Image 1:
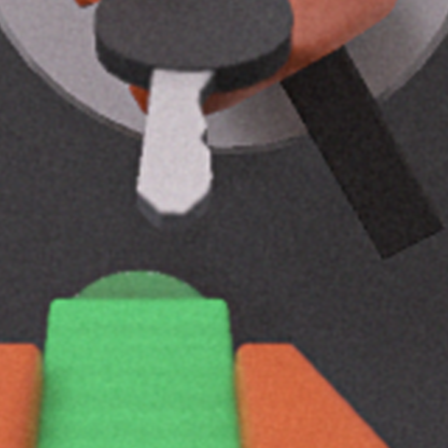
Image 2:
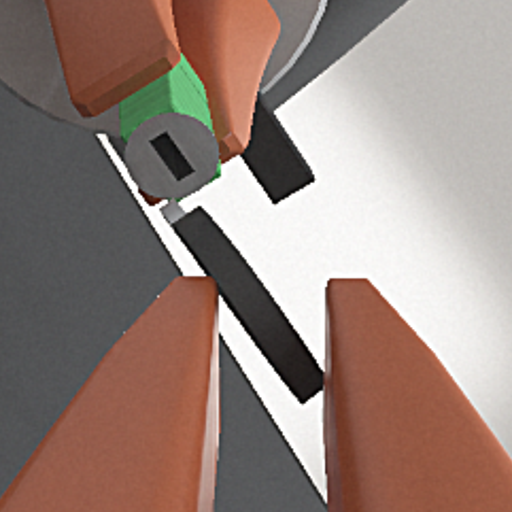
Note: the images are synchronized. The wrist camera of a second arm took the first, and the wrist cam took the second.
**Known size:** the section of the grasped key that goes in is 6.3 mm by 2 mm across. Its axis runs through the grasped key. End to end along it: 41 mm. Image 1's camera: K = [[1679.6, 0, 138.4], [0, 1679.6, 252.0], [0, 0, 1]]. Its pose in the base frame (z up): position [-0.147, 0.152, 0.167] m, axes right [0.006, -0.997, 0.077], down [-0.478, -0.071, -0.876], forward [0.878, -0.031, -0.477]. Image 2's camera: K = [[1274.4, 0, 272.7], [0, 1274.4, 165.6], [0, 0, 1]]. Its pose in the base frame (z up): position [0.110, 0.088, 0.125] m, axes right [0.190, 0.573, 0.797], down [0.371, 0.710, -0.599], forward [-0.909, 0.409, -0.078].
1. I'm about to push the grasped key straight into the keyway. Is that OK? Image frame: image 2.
Not yet. Tilt the grasped key's back end 10.7 degrees to the left and 10.7 degrees further from the camera, pivoting on its tip. Shift the grasped key 1 mm to the right and 3 mm further from the camera. Then guide it straight in.
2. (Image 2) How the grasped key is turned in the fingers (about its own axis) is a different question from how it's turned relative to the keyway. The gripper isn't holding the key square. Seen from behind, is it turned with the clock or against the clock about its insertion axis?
It's turned against the clock.
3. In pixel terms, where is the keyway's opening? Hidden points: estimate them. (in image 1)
[138, 349]
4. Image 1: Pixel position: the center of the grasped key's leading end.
[172, 221]
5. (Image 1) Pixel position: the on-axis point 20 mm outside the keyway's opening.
[138, 238]
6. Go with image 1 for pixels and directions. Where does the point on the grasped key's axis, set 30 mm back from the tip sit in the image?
[192, 36]
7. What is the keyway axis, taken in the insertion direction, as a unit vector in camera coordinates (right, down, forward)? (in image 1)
[0.00, 0.41, -0.91]
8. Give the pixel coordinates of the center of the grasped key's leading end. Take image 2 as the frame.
[173, 216]
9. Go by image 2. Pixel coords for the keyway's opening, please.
[172, 156]
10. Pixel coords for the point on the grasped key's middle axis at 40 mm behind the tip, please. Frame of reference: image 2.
[277, 335]
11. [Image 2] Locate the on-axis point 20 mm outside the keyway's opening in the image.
[181, 227]
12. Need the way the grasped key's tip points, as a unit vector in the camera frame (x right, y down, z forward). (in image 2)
[-0.29, -0.22, 0.93]
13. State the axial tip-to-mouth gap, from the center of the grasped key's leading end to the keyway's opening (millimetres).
22 mm
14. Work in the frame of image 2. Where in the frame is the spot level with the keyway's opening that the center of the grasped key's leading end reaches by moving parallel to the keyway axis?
[163, 137]
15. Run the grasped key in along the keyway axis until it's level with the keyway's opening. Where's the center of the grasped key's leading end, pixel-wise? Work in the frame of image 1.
[177, 342]
